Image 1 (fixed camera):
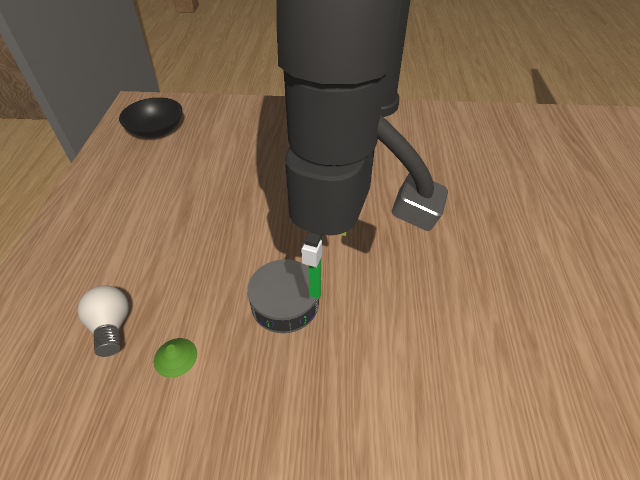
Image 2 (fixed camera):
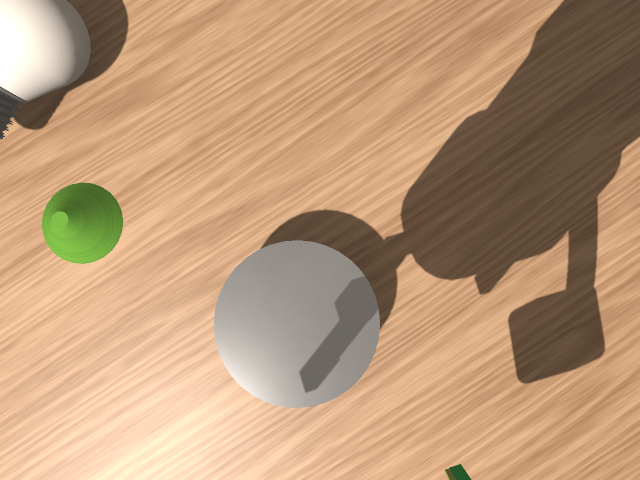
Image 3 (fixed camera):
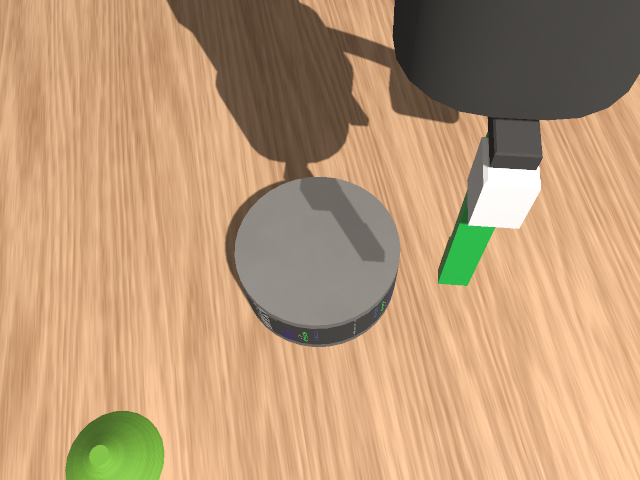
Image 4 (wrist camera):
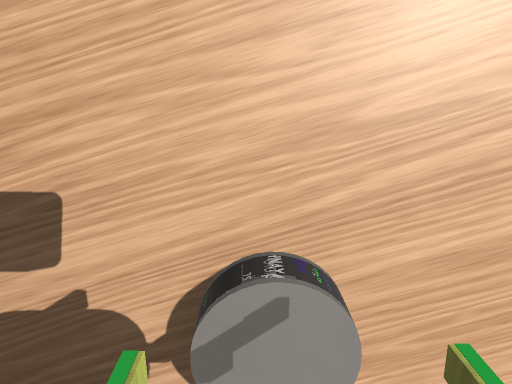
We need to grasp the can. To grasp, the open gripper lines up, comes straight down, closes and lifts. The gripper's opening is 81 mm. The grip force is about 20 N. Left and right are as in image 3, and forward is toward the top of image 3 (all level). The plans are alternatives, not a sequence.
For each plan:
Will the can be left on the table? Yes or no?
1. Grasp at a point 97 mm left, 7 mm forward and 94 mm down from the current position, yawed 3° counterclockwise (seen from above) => Yes
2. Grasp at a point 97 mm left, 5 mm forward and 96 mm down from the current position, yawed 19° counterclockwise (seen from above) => Yes
